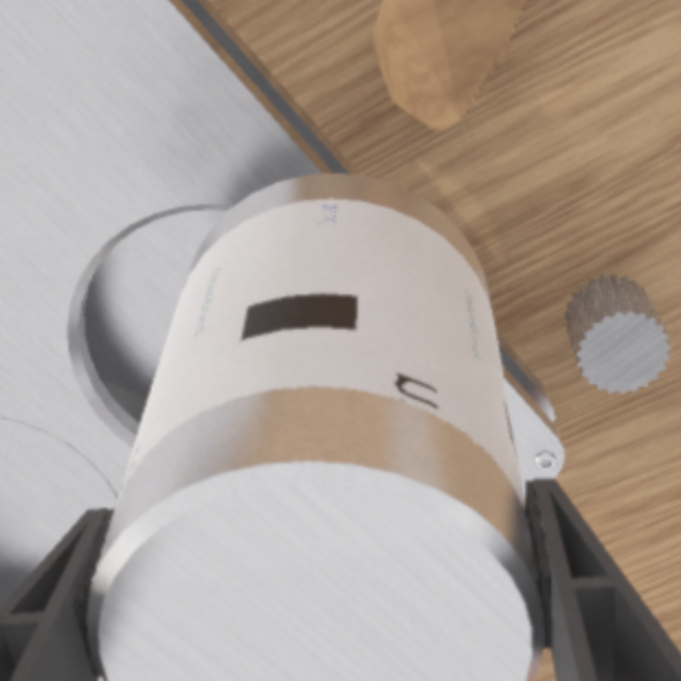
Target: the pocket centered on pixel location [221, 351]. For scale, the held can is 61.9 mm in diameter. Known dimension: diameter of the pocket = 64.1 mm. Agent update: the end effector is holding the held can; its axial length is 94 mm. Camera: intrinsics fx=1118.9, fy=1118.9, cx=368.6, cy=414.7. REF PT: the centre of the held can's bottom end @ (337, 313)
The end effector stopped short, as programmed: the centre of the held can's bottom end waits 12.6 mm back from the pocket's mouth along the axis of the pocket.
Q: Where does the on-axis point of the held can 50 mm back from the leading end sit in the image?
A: (327, 459)
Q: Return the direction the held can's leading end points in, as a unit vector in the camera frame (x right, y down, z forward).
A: [0.01, -0.56, 0.83]
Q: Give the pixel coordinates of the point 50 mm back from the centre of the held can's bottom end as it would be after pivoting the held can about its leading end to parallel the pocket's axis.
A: (325, 442)
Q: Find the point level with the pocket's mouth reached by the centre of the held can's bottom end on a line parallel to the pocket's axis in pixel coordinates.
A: (339, 288)
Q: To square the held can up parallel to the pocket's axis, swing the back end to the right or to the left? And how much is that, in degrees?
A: Left, 1°
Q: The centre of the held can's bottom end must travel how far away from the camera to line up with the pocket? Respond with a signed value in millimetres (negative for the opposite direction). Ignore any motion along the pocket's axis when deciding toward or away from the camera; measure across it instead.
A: 20.6
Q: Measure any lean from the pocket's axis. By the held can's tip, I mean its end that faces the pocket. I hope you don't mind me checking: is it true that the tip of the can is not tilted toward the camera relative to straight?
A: No
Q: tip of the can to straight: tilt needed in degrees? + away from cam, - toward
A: +4°
